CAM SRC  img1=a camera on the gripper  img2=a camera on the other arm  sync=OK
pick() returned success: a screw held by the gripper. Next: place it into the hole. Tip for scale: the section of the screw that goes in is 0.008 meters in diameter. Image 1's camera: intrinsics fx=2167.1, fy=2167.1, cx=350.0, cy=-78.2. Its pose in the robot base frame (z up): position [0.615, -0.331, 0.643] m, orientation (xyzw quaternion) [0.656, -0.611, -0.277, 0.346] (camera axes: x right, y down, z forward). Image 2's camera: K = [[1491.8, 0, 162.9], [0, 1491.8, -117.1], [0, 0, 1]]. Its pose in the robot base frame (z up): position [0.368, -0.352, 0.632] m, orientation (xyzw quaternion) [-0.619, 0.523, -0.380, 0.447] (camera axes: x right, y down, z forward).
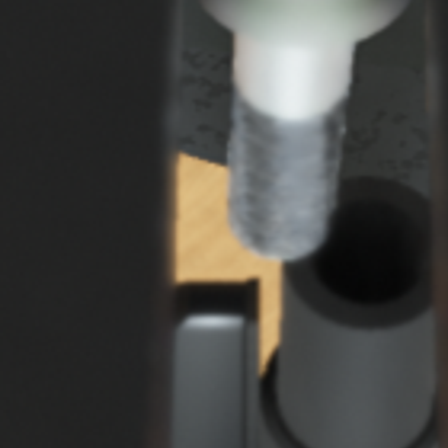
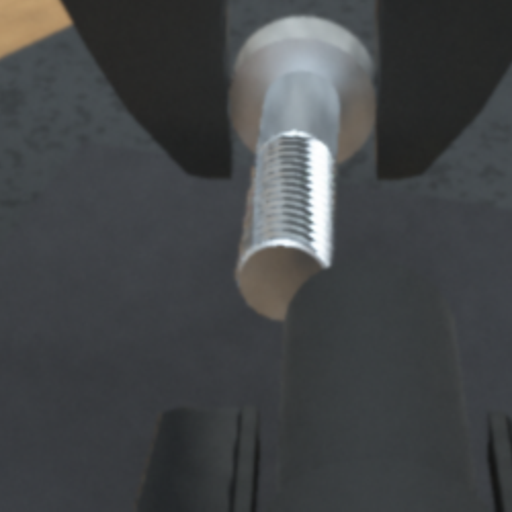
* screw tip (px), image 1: (279, 215)
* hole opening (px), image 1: (368, 251)
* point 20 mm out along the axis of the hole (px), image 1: (381, 109)
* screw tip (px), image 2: (283, 282)
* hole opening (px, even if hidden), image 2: (368, 332)
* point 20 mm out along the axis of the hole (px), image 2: (363, 201)
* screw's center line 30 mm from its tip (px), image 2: (300, 117)
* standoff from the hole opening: 6 mm
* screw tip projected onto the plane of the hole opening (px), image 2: (281, 326)
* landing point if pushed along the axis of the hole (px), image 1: (278, 255)
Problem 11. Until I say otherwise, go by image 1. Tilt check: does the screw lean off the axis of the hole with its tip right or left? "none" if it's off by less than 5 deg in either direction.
none
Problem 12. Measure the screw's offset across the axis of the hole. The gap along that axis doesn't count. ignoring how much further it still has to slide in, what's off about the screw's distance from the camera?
it's too close
